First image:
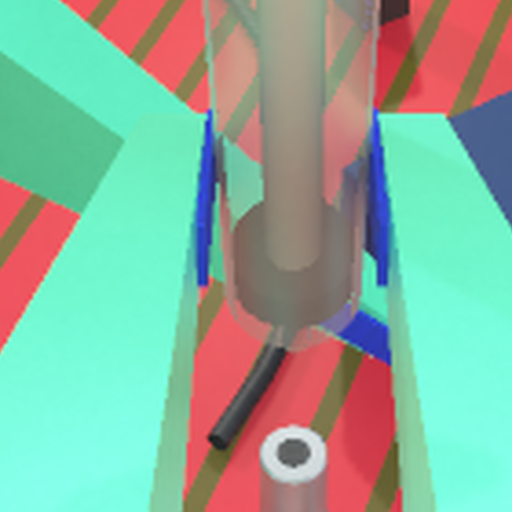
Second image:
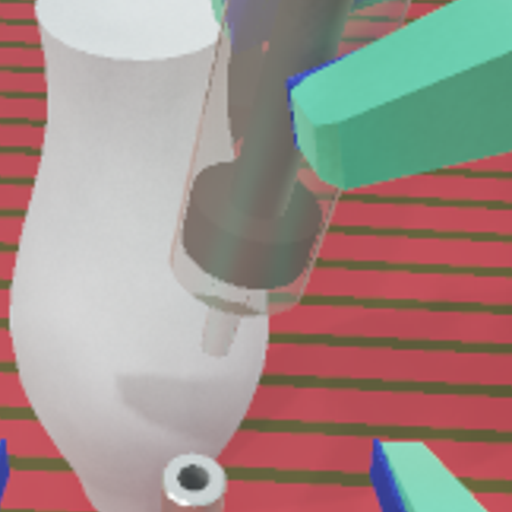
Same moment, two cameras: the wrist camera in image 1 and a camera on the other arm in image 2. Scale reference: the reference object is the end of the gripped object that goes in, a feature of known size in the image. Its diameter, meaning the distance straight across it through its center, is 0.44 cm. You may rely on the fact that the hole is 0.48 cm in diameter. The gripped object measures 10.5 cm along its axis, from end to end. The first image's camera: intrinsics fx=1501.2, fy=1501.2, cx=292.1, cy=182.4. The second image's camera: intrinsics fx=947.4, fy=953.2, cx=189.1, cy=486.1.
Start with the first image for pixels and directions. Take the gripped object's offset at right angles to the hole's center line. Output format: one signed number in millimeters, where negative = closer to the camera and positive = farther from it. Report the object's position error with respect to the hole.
-2
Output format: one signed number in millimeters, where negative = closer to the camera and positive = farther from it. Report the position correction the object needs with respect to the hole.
2
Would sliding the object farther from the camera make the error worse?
No
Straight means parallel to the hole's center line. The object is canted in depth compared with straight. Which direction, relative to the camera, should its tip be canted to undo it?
Toward the camera
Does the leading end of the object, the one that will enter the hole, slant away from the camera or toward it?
away
